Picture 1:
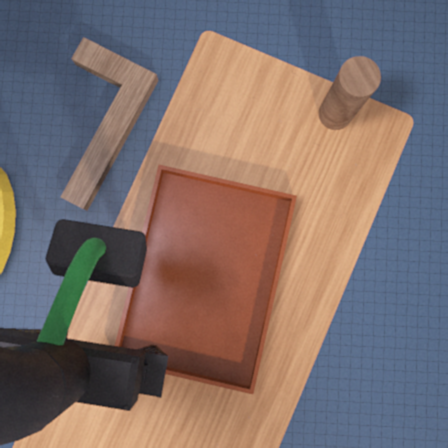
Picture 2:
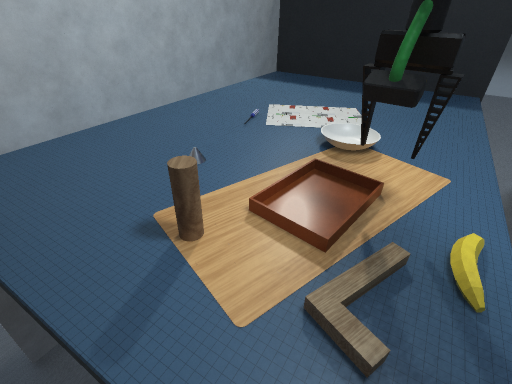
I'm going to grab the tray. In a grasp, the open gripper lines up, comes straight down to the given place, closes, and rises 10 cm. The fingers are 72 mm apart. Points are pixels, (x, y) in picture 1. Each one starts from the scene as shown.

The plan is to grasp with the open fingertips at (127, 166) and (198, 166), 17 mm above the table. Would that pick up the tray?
No

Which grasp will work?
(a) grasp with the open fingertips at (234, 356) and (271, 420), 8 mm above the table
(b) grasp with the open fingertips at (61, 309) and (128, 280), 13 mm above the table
(a)

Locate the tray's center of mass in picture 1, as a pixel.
(205, 277)

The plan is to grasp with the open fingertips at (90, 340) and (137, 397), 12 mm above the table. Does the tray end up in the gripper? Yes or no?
No

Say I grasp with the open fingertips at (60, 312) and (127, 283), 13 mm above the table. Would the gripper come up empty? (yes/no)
yes
